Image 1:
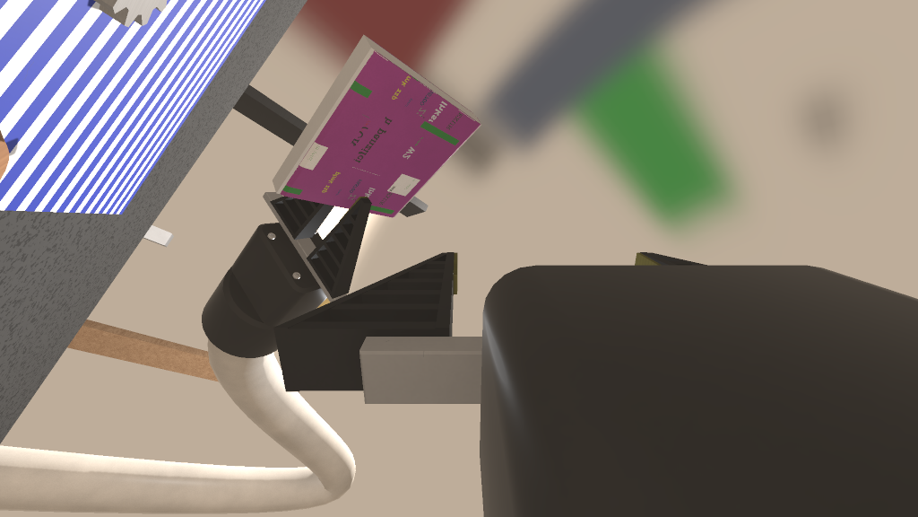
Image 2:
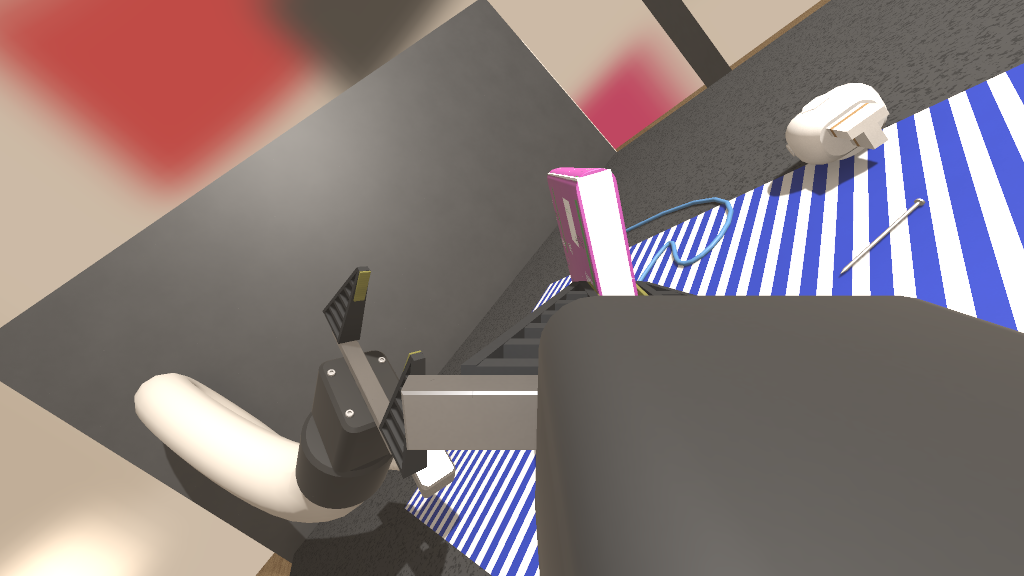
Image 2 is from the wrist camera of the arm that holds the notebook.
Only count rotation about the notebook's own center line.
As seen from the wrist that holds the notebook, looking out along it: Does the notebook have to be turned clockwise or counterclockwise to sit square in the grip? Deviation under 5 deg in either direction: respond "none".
clockwise
